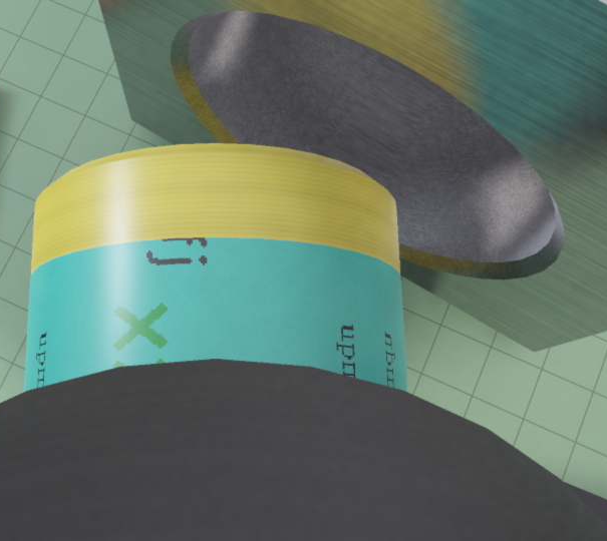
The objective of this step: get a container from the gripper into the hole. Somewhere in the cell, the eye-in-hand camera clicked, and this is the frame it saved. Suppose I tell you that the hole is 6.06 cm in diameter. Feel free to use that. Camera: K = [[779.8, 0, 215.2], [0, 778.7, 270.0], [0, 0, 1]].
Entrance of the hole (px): [350, 163]
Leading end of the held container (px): [215, 208]
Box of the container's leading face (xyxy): [49, 144, 382, 250]
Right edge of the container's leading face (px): [373, 214]
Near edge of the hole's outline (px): [418, 84]
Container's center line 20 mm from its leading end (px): [215, 329]
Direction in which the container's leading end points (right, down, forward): [0.00, -0.97, 0.24]
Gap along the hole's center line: 14.1 mm
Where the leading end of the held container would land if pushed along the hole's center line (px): [259, 139]

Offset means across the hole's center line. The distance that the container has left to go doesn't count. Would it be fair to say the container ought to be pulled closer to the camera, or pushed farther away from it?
pulled

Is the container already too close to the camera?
No

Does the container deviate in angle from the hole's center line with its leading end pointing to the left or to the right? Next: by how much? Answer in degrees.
Left, 31 degrees

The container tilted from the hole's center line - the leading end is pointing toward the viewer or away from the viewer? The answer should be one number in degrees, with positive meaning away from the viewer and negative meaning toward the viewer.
5

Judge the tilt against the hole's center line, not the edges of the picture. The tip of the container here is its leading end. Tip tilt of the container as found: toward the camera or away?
As found, the tip is tilted 5° away from the camera.
